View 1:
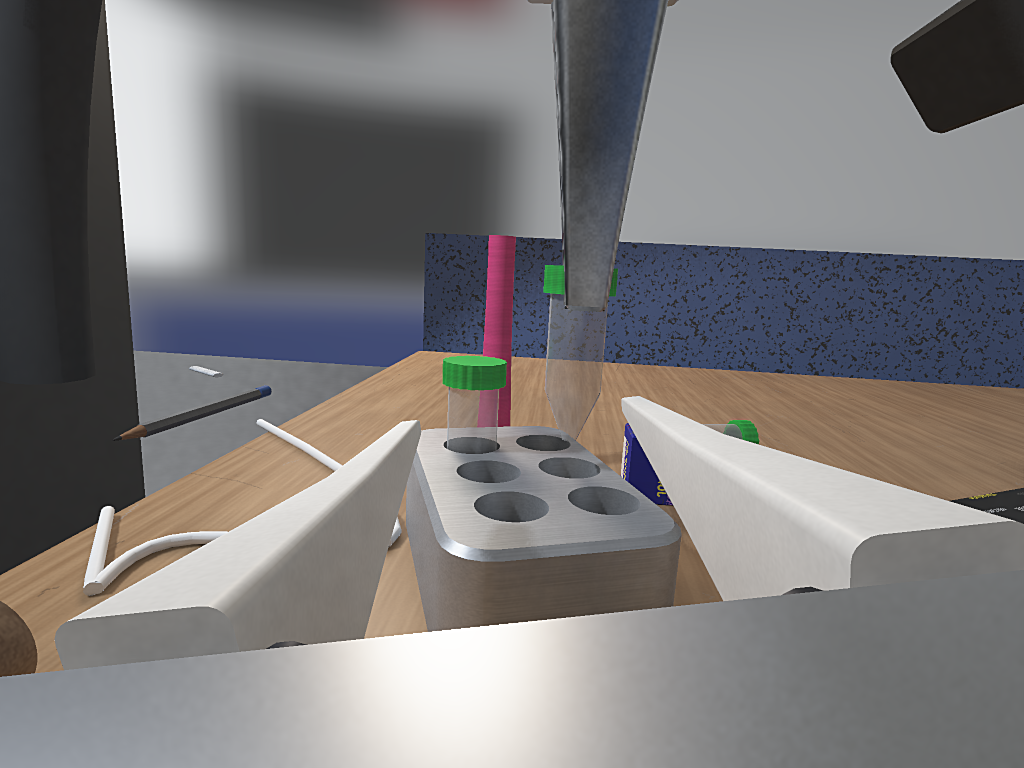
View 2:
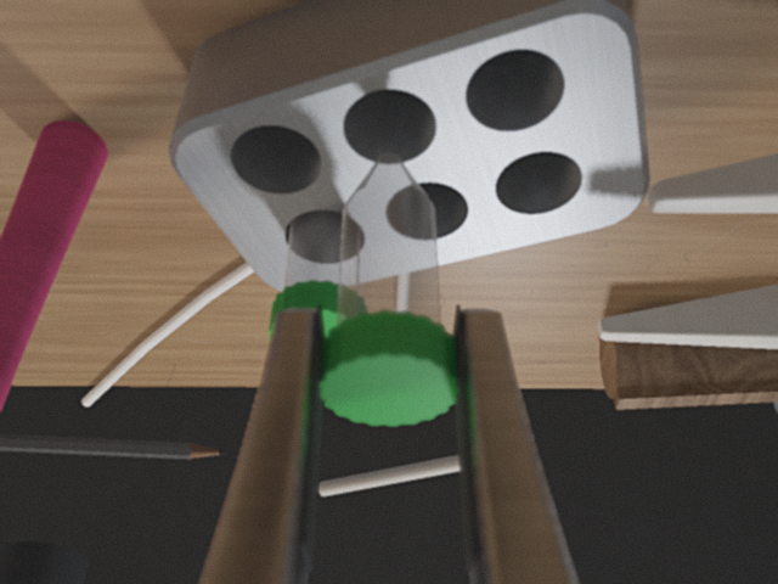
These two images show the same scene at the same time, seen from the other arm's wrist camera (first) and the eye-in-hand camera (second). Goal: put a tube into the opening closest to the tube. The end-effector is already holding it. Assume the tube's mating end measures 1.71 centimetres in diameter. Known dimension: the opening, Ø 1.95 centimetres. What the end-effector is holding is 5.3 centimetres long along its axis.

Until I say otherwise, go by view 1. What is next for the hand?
It's lined up and straight, so slide it straight in.
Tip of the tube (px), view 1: (569, 439)
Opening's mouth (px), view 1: (569, 467)
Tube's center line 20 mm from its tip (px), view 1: (573, 376)
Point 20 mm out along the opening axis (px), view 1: (573, 405)
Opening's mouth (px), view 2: (389, 128)
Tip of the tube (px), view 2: (389, 160)
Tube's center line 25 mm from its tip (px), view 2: (389, 255)
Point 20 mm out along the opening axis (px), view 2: (390, 197)
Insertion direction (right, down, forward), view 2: [0.00, -0.79, 0.62]
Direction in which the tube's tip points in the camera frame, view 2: [0.00, -0.79, 0.62]
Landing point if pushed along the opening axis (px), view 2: (388, 131)
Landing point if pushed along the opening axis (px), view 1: (567, 466)
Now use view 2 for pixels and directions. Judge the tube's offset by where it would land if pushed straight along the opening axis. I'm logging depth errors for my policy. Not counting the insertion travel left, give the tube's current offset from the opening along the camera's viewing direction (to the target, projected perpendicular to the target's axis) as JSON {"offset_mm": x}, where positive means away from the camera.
{"offset_mm": 0.7}
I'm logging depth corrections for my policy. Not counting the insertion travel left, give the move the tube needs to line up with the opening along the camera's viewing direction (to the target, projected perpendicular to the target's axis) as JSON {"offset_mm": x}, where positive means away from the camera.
{"offset_mm": -0.7}
